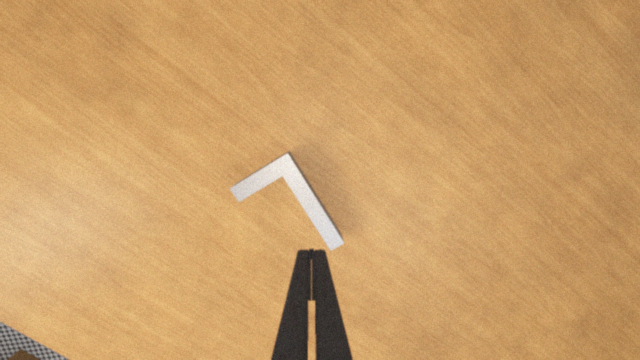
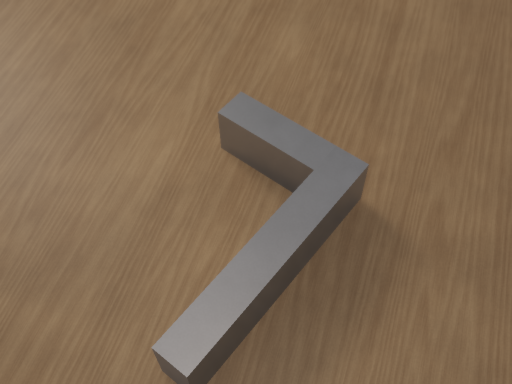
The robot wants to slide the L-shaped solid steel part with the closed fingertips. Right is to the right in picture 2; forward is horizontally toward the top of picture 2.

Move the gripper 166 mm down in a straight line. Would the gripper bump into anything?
Yes.
